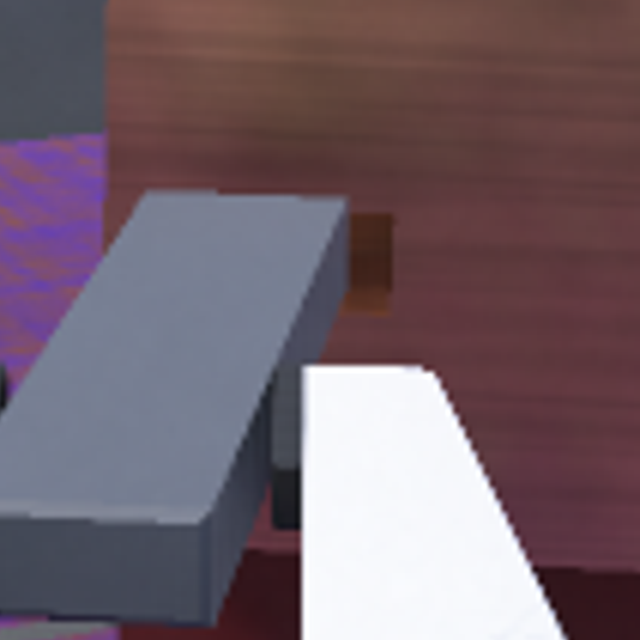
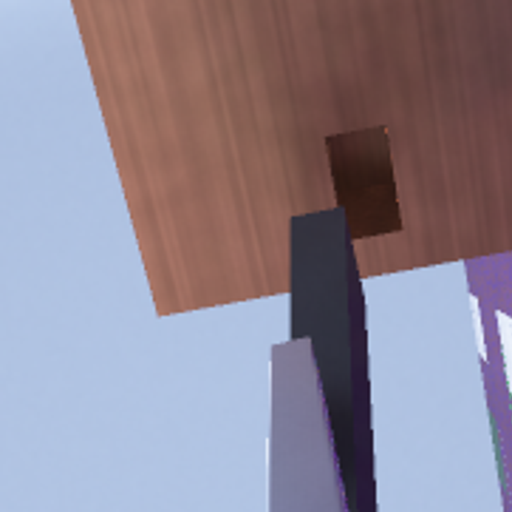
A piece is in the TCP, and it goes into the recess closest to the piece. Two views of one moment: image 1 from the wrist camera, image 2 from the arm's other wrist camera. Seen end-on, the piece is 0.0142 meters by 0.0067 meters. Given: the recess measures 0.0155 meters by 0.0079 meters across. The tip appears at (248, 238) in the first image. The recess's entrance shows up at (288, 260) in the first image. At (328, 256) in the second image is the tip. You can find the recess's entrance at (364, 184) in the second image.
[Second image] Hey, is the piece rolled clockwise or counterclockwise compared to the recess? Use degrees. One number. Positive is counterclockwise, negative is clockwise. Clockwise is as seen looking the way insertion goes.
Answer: 2

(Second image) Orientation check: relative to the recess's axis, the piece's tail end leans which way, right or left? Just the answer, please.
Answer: left

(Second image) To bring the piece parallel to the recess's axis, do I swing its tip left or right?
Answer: left

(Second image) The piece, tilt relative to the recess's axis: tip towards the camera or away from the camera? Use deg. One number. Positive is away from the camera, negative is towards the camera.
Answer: -4

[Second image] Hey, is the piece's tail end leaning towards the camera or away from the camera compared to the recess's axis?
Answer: away

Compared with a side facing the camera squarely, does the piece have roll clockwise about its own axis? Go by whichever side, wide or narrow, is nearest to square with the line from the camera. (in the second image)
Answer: no

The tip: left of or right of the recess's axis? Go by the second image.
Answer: left

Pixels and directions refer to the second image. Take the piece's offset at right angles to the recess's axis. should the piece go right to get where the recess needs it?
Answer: yes

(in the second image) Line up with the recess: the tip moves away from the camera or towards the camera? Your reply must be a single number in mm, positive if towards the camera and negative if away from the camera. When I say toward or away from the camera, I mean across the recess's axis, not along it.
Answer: 2.5

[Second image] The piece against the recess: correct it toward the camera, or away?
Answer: toward the camera
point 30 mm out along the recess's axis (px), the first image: (258, 406)
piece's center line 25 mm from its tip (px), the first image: (193, 344)
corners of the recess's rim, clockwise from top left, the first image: (186, 203), (394, 214), (389, 316), (184, 305)
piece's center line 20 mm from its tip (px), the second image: (331, 353)
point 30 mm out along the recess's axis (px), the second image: (382, 306)
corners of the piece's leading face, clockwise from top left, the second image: (296, 217), (339, 208), (359, 293), (317, 301)
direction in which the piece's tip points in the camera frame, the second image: [0.06, -0.68, 0.73]
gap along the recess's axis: 12.5 mm
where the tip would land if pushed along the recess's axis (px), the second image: (323, 208)
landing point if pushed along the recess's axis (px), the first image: (261, 184)

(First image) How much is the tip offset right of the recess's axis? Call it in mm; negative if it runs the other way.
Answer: -3.2

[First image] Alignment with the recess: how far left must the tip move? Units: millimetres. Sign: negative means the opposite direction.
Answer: -3.2
